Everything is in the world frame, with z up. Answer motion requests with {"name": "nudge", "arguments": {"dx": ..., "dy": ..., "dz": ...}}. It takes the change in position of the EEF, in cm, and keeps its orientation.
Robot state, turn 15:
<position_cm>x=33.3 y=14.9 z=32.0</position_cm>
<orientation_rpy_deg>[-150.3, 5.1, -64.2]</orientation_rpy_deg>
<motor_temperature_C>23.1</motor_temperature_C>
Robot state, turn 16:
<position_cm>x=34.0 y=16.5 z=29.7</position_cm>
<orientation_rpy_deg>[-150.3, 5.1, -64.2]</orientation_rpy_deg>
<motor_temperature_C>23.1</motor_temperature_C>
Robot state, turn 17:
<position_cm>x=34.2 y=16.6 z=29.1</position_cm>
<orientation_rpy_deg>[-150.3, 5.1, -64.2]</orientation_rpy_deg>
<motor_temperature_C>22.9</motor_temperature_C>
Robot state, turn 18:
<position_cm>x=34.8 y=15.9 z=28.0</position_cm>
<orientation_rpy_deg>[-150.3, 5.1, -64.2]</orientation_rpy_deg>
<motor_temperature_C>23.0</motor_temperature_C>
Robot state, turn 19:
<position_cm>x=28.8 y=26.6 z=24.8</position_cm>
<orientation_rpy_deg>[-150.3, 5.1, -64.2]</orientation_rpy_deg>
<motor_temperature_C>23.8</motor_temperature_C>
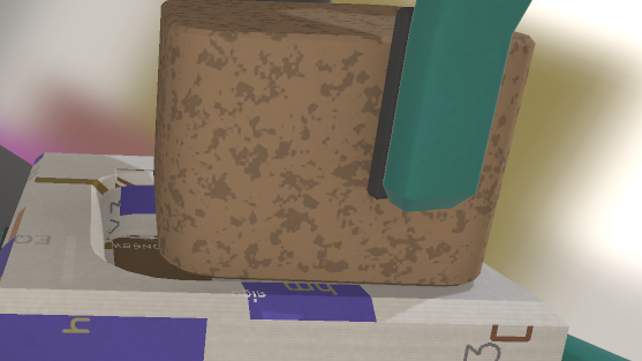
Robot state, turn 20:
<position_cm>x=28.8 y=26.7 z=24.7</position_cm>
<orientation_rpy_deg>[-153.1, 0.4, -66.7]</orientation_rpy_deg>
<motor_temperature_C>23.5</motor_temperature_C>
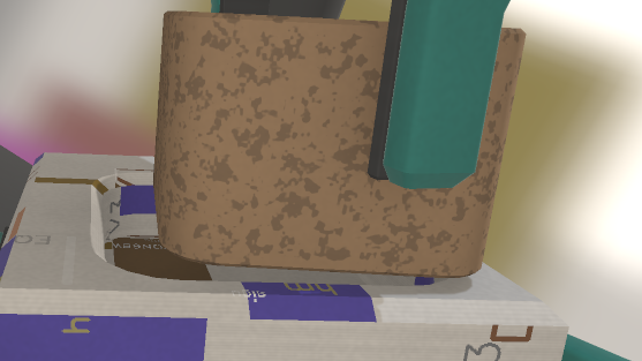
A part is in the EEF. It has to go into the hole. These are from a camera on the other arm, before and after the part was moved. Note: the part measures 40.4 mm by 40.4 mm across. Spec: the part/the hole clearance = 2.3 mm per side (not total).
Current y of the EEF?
26.7 cm

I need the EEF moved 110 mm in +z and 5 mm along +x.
{"name": "nudge", "arguments": {"dx": 0.5, "dy": 0.0, "dz": 11.0}}

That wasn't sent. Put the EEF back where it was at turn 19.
{"name": "nudge", "arguments": {"dx": 0.0, "dy": -0.1, "dz": 0.1}}
